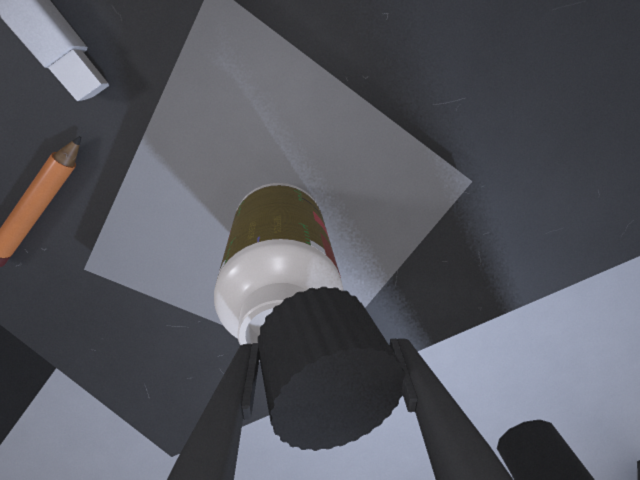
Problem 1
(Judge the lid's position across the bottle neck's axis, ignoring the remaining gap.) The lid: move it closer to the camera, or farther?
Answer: Farther
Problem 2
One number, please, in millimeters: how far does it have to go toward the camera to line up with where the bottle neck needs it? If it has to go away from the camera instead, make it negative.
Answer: -7.8 mm
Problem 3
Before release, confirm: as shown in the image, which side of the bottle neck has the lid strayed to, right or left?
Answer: Right
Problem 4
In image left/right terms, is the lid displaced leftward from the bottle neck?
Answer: No
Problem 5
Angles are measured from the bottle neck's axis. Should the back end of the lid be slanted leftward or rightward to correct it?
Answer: It should be slanted leftward.
